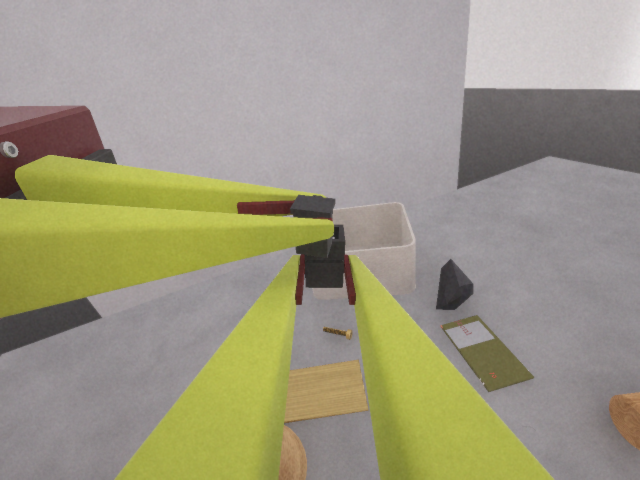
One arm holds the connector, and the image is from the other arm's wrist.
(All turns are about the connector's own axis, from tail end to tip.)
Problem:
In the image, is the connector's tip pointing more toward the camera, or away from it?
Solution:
Away
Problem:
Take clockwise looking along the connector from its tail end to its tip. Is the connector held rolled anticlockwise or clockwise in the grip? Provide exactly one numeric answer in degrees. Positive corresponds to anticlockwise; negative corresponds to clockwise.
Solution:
-18.2
